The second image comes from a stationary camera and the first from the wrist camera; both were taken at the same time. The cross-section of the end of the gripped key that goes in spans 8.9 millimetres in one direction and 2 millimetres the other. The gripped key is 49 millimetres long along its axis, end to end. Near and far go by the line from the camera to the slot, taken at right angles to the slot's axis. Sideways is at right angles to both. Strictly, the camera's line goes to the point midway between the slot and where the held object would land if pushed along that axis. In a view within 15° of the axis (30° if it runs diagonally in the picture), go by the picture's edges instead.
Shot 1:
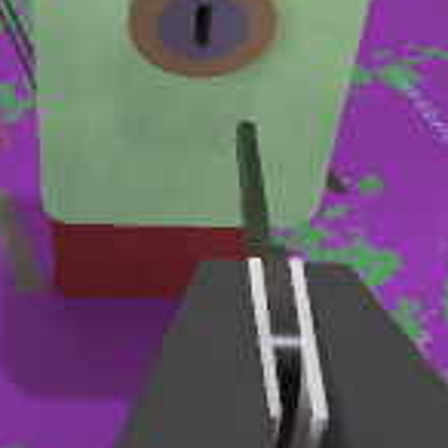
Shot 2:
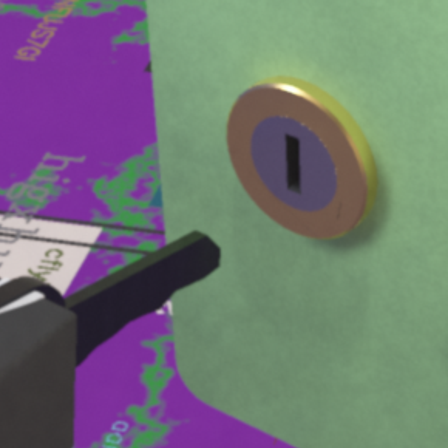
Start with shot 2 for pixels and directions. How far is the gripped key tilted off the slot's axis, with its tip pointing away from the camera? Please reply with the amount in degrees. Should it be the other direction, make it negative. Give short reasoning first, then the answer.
Tip at (214, 255)
20 mm back along its center line: (109, 312)
If it were straight, that would be at (112, 335)
The difference has a component of 10.4 px towards the camera
At about 4.66 px/mm, that's 10.4 / 4.66 = 2.2 mm
Its rear end leans asin(2.2 / 20) = 6° that way, so its tip points away from the camera
Final answer: 6
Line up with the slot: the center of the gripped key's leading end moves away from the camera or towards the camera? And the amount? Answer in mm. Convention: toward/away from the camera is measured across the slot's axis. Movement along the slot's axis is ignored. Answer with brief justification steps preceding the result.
Shot 2: tip at (214, 255), slot at (293, 164)
Shot 1: tip at (242, 133), slot at (203, 26)
Let g be the gap along the axis, d the offset away from shot 2's camera, and s the offset downward in shot 2
s ≈ 3.2 mm
In shot 2 it looks 15.2 mm out along the axis: 0.74 g + 0.67 d - 0.01 s = 15.2
In shot 1 it looks 4.6 mm across the axis (right is positive): -0.77 d + 0.64 s = 4.6
Solving: g = 23.6 mm, d = -3.3 mm
Final answer: 3.3 mm away
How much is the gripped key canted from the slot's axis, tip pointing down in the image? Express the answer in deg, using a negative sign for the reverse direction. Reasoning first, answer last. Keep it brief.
Tip at (214, 255)
20 mm back along its center line: (109, 312)
If it were straight, that would be at (112, 335)
The difference has a component of 20.0 px up in the image
At about 8.29 px/mm, that's 20.0 / 8.29 = 2.4 mm
Its rear end leans asin(2.4 / 20) = 7° that way, so its tip points down in the image
Final answer: 7
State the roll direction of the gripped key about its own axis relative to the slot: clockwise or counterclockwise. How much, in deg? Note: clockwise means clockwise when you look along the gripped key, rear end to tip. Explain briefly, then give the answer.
Across its tip, its midline runs from (214, 264) to (215, 245)
Matched to the slot, that would run from (214, 264) to (215, 245)
So it's rolled about 0°
Final answer: 0 degrees
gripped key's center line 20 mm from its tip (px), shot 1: (255, 230)
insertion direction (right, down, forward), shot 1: [0.01, -0.69, 0.72]
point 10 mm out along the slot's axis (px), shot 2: (249, 197)
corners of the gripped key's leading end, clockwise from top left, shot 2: (209, 243), (221, 248), (220, 266), (208, 261)
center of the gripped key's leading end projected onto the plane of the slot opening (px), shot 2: (319, 172)
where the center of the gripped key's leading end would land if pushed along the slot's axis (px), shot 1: (231, 25)
